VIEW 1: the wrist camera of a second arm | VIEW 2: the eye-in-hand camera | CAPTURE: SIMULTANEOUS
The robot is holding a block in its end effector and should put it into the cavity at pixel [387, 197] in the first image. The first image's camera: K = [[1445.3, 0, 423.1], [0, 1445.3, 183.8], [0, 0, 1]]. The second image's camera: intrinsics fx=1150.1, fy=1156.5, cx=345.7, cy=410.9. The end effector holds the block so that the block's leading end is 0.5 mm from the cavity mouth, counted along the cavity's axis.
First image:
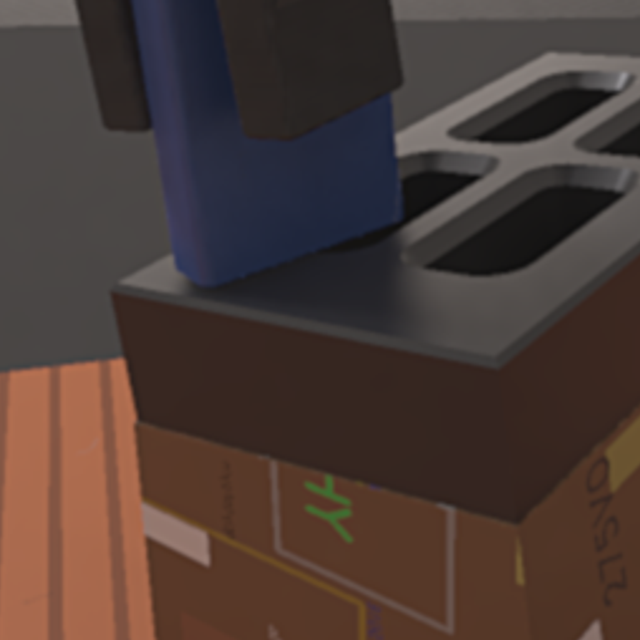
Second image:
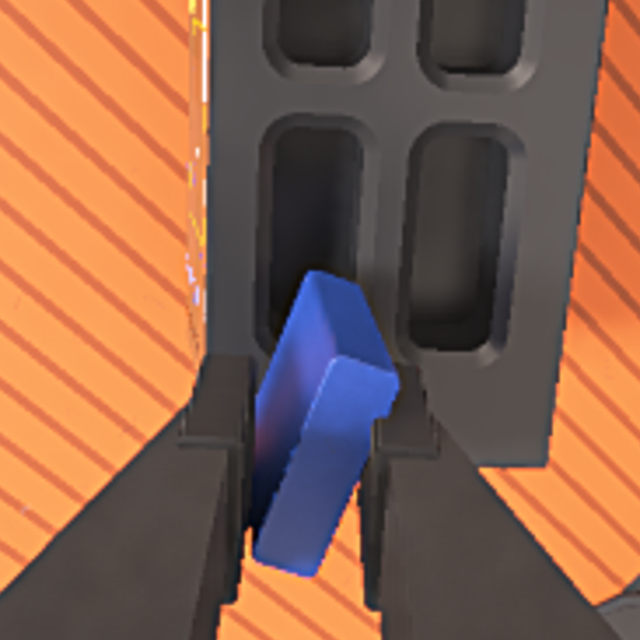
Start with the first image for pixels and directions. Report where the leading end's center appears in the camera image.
x=292, y=243

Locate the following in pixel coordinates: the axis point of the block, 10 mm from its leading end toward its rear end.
x=281, y=158

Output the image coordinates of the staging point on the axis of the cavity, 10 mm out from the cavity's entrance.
x=376, y=116

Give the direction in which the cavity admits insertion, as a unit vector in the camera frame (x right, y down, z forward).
[0.12, 0.94, 0.33]

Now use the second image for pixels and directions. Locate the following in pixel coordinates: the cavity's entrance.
x=315, y=243

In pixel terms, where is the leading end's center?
x=301, y=363

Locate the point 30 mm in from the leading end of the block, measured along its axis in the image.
x=319, y=450

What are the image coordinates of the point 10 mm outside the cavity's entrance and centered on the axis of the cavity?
x=317, y=262

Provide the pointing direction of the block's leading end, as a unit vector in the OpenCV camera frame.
[-0.10, -0.36, 0.93]

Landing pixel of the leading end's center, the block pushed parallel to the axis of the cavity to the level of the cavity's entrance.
x=301, y=361

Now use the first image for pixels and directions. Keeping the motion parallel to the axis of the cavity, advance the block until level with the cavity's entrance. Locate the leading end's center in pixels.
x=292, y=247

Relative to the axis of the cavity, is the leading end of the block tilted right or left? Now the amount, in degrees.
Left, 2 deg

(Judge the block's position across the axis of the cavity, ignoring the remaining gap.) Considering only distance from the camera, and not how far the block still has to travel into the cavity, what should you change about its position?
Move it farther from the camera

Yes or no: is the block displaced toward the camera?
Yes

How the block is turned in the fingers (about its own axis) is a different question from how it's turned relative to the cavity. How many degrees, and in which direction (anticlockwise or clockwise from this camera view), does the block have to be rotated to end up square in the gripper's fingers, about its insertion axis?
19°, anticlockwise

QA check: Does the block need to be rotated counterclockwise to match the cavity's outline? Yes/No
Yes

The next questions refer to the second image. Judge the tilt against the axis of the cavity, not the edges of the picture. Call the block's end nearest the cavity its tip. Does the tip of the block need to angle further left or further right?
Further right

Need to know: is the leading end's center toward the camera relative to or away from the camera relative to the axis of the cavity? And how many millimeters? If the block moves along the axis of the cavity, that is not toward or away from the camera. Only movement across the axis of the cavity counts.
Away, 16.1 mm

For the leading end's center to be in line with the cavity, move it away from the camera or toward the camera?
Toward
